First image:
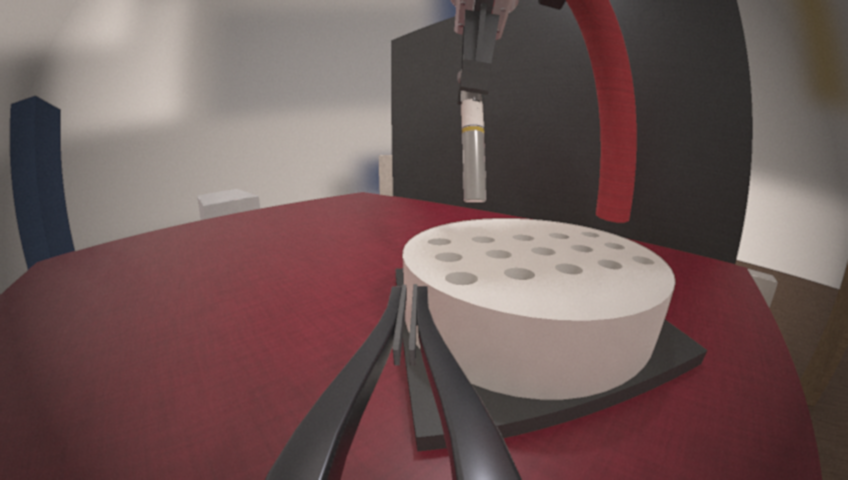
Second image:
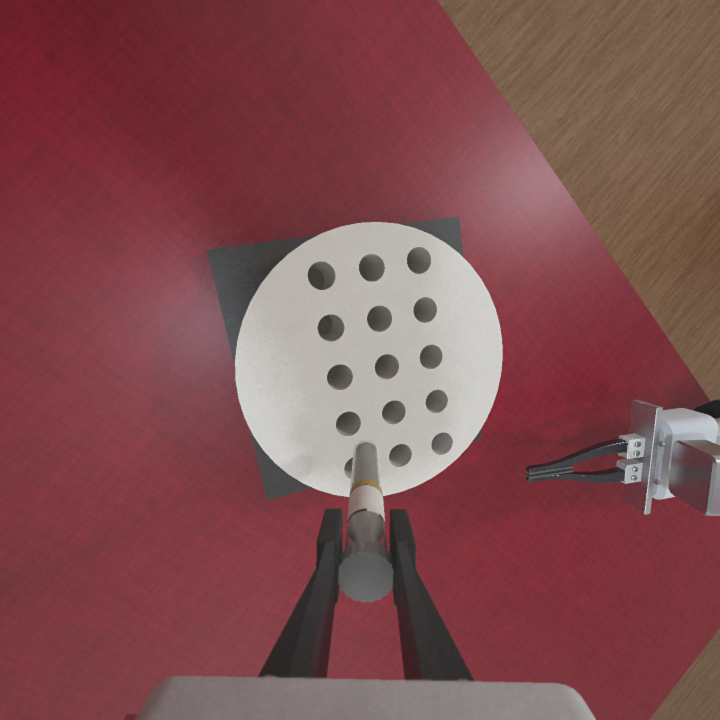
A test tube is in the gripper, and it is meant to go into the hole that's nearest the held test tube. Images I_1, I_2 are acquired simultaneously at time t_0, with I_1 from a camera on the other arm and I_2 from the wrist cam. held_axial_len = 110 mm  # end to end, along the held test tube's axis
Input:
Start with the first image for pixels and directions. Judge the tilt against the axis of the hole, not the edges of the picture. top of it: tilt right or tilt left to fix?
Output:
right
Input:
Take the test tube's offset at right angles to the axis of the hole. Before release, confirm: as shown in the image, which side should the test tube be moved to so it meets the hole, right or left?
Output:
Right
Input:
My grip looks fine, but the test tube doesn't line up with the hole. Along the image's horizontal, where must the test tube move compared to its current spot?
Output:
To the right of it.
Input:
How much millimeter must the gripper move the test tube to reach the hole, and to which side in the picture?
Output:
8 mm to the right
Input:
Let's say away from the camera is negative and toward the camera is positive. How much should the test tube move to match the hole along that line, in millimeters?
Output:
-6 mm
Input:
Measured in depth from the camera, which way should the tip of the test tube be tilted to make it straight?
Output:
Away from the camera
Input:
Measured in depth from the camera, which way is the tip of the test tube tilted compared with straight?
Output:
Toward the camera
